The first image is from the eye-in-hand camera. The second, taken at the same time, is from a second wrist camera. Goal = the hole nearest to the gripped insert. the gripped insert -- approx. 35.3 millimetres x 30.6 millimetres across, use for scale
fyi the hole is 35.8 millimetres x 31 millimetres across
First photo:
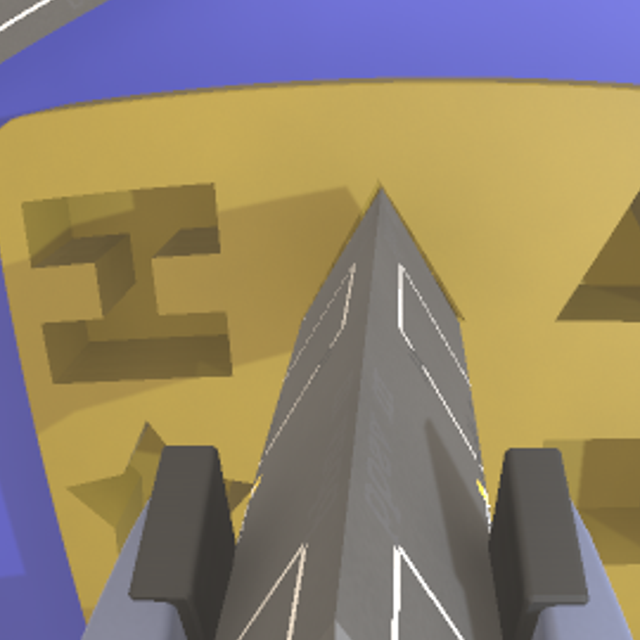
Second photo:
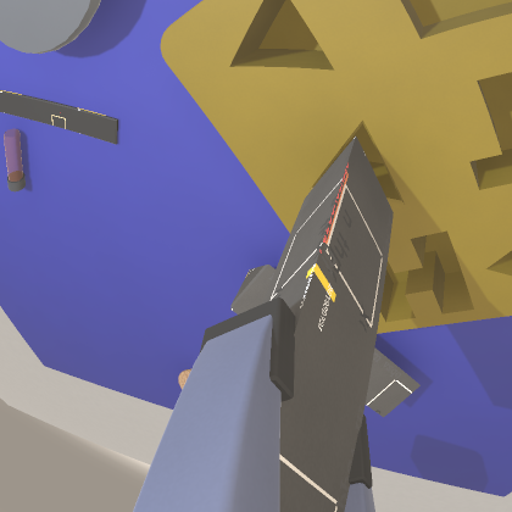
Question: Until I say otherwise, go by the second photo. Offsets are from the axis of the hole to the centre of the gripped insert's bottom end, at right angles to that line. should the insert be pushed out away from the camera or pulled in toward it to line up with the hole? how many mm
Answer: pulled in toward the camera, 1 mm
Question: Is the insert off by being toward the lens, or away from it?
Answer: Away from the lens, 1 mm.
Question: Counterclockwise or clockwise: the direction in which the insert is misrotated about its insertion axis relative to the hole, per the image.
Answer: clockwise
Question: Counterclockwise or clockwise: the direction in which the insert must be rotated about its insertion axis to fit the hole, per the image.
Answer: counterclockwise
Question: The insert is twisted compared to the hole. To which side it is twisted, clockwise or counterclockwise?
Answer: Clockwise
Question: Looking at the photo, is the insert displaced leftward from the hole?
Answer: Yes
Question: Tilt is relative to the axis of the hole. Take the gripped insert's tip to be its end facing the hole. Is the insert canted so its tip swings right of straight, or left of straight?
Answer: Left
